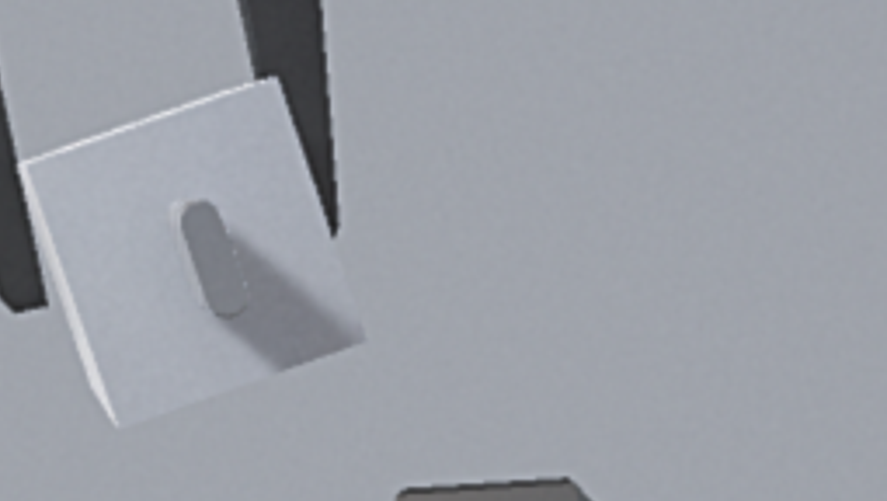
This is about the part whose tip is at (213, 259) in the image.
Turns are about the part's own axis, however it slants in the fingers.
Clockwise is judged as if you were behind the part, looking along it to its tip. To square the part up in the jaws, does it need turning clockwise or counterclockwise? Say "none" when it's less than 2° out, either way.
Counterclockwise
